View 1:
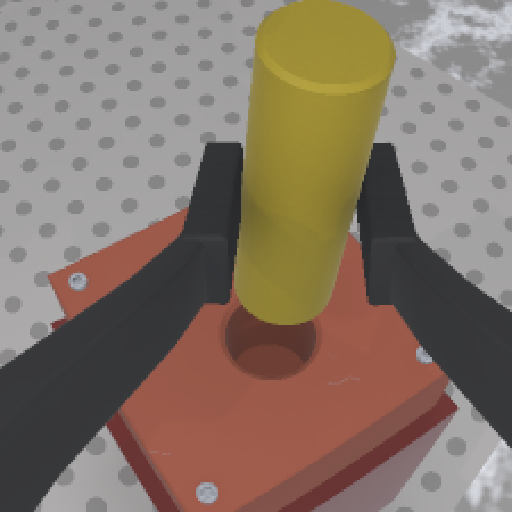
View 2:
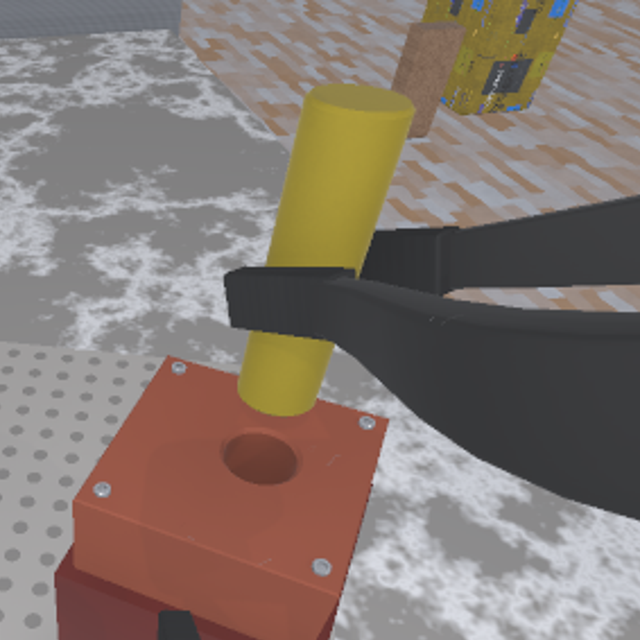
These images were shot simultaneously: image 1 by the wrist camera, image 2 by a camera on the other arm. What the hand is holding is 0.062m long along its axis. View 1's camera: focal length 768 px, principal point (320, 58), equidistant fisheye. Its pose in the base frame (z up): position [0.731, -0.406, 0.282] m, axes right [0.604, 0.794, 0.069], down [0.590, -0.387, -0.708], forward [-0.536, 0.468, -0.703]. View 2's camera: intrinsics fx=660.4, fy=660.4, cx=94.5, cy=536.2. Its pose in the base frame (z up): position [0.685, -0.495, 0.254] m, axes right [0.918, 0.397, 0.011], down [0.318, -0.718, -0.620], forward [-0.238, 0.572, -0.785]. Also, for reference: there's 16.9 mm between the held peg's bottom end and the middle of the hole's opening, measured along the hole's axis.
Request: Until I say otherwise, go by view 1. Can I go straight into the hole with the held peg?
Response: No. Tilt the held peg's back end 3° left and 3° toward the camera, pivoting on its tip. Shift the held peg 2.0 mm left and 2.8 mm toward the camera. Then push it straight in.
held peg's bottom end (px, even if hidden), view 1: (283, 284)
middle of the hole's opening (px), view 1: (270, 333)
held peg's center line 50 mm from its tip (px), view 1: (315, 101)
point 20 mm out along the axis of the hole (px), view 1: (272, 289)
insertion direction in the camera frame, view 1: [-0.07, 0.71, 0.70]
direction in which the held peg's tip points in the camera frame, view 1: [-0.13, 0.74, 0.66]
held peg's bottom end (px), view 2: (275, 394)
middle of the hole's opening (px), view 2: (261, 455)
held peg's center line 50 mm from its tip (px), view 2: (339, 170)
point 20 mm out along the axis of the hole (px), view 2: (279, 393)
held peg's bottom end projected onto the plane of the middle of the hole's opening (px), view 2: (260, 445)
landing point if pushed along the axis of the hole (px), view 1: (280, 322)

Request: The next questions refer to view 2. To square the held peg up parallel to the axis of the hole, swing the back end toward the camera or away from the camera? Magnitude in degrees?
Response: toward, 5°

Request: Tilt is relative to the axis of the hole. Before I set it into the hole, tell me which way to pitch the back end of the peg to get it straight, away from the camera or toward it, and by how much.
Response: Toward the camera by 5°
